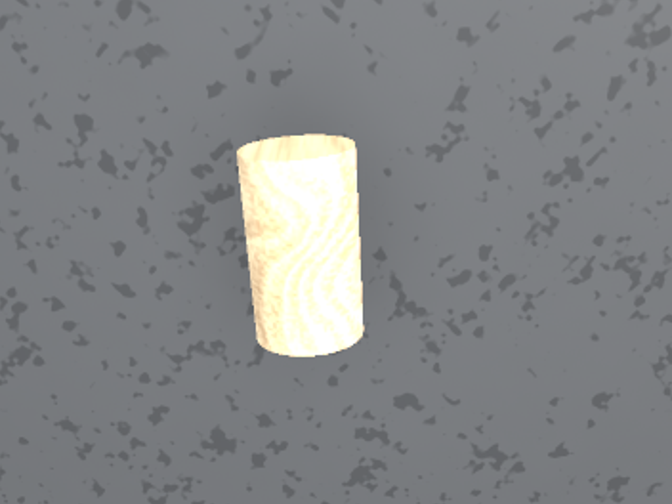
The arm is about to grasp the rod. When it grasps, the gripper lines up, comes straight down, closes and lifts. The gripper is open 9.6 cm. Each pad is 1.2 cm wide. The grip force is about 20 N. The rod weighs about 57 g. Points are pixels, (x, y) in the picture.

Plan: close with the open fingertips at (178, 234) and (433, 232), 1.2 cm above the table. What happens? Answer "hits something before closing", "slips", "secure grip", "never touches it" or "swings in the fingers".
secure grip
